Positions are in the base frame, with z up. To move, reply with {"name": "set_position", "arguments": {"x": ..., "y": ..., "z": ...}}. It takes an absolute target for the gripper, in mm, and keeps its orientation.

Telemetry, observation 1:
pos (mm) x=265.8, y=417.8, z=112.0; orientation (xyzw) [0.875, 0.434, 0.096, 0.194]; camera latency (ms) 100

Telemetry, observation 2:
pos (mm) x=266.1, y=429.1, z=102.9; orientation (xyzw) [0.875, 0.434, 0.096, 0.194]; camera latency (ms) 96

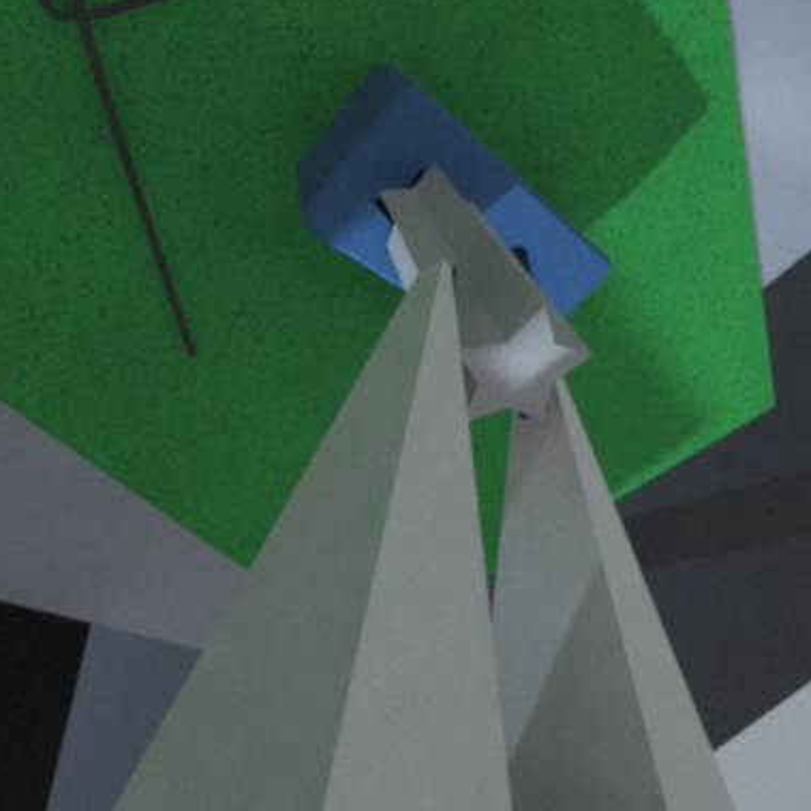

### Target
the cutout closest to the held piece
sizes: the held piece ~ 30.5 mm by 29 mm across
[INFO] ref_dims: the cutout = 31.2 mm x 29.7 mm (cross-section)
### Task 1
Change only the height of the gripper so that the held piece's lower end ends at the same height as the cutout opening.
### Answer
{"name": "set_position", "arguments": {"x": 266.1, "y": 429.1, "z": 101.5}}
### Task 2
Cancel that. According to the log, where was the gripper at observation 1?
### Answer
x=265.8, y=417.8, z=112.0
